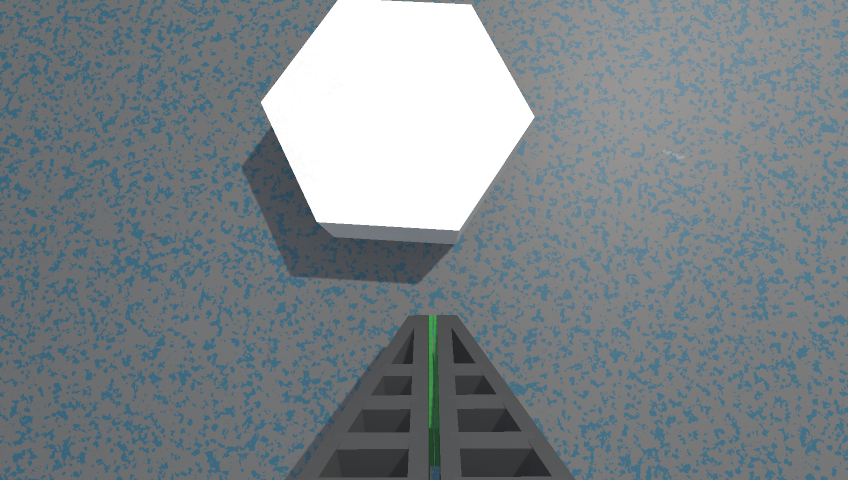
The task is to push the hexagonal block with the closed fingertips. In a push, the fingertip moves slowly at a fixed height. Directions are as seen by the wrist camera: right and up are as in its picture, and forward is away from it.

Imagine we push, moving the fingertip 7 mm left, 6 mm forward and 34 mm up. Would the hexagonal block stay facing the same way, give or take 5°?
Yes

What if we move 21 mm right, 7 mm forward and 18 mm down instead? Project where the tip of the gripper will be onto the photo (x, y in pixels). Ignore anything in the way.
[510, 395]

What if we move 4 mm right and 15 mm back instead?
[450, 346]
